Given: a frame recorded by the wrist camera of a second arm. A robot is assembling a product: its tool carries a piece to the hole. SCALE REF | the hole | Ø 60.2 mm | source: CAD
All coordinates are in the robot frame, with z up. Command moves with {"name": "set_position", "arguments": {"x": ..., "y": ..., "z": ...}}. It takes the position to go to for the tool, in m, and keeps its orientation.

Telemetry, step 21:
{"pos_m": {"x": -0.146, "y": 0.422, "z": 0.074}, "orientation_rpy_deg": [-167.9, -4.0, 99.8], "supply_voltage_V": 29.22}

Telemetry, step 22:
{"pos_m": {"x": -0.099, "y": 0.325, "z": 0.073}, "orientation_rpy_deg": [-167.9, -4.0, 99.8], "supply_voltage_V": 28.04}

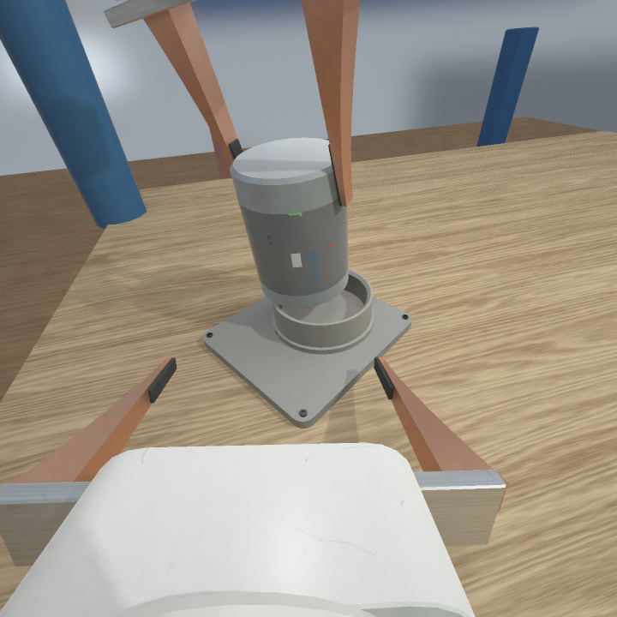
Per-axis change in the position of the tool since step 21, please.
{"x": 0.047, "y": -0.097, "z": -0.001}

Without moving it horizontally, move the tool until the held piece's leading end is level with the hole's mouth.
{"name": "set_position", "arguments": {"x": -0.099, "y": 0.325, "z": 0.069}}

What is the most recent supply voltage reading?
28.04 V
